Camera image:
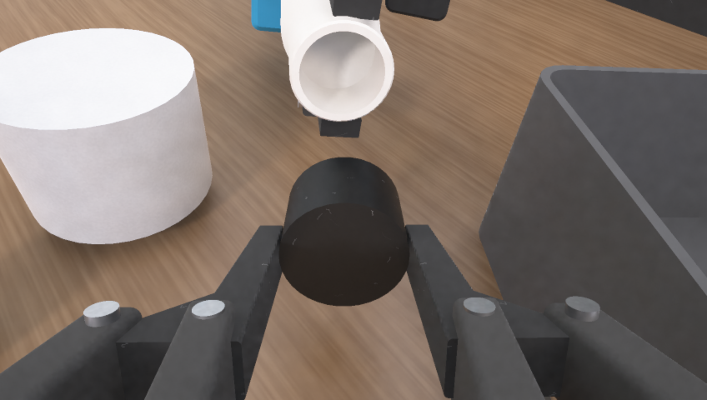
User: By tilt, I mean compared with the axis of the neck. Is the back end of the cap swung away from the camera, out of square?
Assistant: No
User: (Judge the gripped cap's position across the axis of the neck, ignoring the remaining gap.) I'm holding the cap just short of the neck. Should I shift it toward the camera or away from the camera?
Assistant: I should shift it toward the camera.
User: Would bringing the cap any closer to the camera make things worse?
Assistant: No
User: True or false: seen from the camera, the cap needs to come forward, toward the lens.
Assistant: True
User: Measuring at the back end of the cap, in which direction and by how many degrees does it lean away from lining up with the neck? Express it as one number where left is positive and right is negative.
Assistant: +5°
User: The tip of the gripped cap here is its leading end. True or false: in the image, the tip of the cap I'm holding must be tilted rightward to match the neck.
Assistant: False
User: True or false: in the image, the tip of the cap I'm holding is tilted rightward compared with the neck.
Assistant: True
